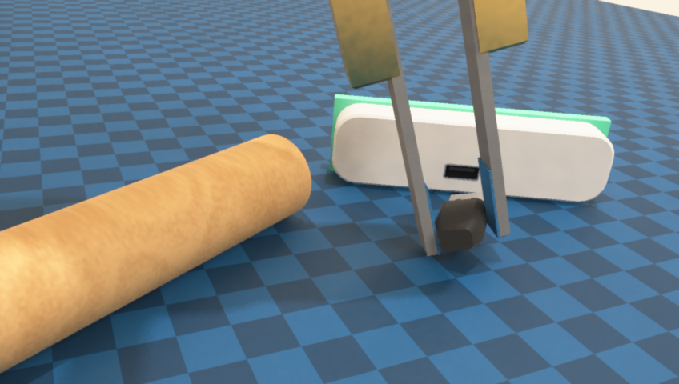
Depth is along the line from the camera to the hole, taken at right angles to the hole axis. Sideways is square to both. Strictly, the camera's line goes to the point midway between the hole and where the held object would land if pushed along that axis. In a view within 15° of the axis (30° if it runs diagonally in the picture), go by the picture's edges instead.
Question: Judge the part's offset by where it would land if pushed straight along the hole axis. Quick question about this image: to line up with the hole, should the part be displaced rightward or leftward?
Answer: It should be displaced rightward.
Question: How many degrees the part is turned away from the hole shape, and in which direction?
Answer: 18° counterclockwise
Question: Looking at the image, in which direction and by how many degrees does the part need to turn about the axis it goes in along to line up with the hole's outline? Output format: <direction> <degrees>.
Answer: clockwise 18
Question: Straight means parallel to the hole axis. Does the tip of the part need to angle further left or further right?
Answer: Further left
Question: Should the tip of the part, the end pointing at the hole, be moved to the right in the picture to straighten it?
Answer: No
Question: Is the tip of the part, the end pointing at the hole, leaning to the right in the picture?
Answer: Yes
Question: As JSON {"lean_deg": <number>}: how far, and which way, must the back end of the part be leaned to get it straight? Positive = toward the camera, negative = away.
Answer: {"lean_deg": -8}
